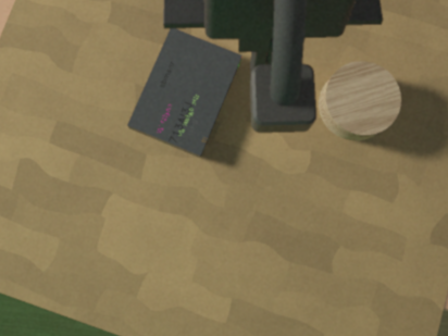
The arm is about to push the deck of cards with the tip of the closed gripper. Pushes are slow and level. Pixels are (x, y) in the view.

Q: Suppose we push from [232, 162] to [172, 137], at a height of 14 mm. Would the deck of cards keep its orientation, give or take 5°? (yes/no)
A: no
